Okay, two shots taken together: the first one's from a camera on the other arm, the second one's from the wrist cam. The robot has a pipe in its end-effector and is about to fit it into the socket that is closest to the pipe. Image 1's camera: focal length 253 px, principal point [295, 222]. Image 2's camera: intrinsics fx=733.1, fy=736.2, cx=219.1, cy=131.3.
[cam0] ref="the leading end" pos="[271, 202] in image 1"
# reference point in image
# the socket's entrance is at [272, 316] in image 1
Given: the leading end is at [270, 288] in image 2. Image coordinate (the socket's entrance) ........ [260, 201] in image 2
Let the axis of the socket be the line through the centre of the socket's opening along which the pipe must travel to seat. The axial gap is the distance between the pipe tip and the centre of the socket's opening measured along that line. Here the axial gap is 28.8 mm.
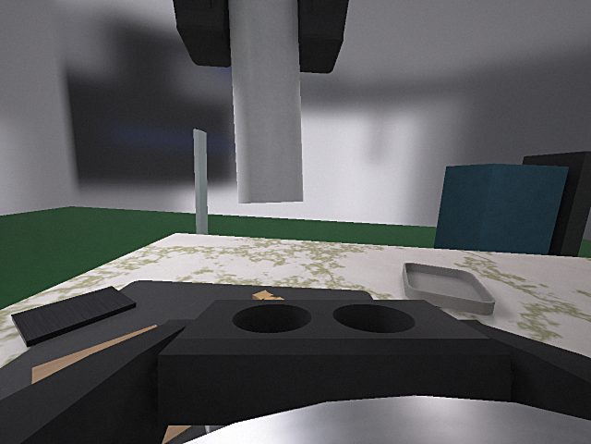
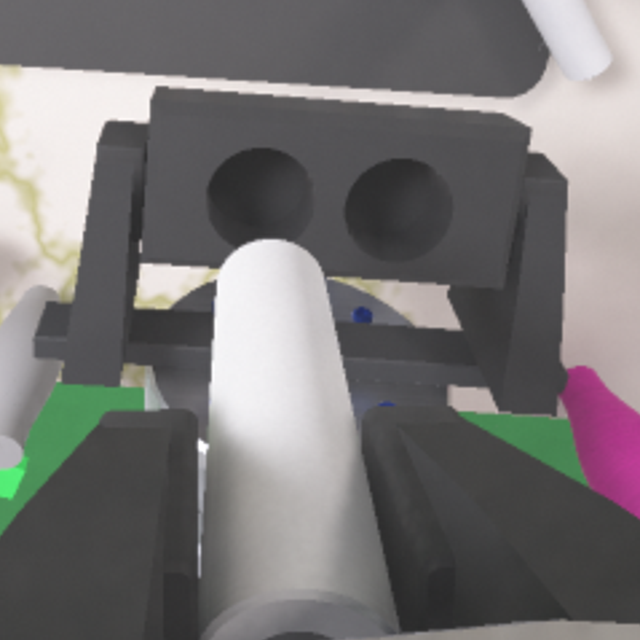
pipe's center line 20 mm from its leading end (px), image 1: [267, 117]
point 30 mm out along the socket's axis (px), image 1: [272, 198]
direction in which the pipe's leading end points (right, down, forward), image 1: [0.03, 1.00, 0.07]
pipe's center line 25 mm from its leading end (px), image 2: [279, 402]
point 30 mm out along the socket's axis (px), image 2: [274, 268]
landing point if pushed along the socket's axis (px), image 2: [258, 219]
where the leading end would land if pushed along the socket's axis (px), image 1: [271, 321]
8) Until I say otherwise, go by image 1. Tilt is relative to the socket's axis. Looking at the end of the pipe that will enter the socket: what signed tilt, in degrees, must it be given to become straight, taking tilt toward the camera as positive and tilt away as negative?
5°
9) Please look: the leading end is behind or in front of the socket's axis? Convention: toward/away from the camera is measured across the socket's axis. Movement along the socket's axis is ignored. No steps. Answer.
in front
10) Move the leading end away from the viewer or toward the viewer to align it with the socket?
away
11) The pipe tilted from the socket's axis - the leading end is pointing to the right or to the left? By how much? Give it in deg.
2° right
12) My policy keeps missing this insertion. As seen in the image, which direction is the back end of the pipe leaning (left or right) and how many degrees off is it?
Left, 2 degrees
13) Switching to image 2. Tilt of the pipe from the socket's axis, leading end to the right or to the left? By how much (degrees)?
3° right
